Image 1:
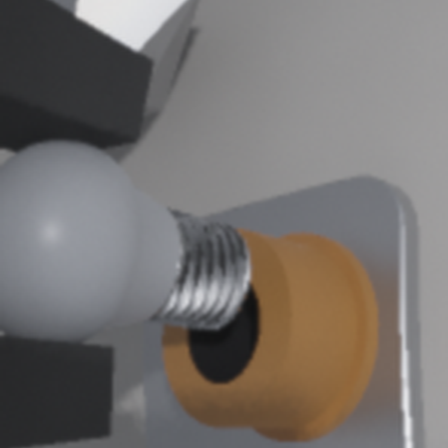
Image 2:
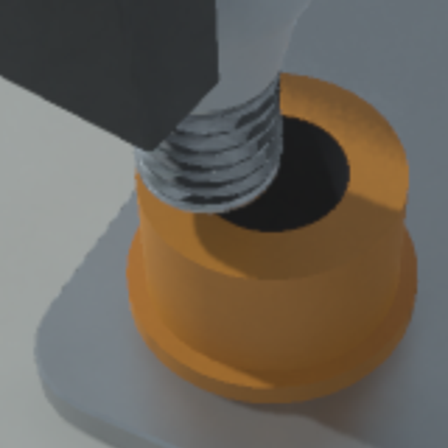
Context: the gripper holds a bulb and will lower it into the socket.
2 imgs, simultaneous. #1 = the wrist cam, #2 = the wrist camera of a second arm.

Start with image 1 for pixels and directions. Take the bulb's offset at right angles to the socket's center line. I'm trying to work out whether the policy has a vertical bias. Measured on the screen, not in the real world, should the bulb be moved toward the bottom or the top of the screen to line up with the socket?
Bottom
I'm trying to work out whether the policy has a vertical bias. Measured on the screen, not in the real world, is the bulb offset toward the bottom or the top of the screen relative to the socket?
Top
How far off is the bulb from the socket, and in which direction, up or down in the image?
6.4 mm up
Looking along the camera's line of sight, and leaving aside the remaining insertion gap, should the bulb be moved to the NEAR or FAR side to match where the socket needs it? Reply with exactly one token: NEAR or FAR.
FAR
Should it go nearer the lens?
No
